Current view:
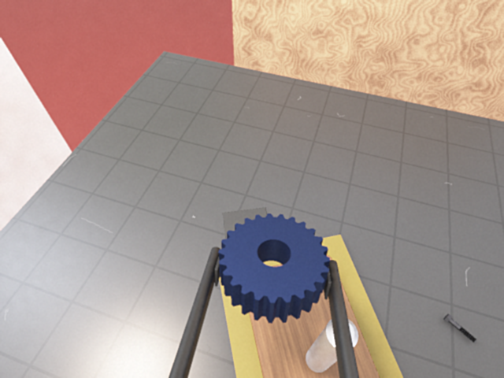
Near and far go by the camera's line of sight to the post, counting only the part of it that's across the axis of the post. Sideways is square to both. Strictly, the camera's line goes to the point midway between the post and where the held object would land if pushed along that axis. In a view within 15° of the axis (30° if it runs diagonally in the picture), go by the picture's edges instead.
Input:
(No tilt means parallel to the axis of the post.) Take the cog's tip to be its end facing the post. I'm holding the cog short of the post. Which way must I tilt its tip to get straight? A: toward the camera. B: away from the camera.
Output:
B

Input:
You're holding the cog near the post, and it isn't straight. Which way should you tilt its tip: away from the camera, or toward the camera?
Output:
away

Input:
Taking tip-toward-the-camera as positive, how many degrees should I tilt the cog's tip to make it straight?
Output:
-11 degrees

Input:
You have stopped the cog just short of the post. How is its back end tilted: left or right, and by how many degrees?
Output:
Left, 6°

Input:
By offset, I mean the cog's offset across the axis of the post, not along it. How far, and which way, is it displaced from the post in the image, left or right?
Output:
35.0 mm left

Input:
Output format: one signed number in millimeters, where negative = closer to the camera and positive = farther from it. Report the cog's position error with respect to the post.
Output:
5.3
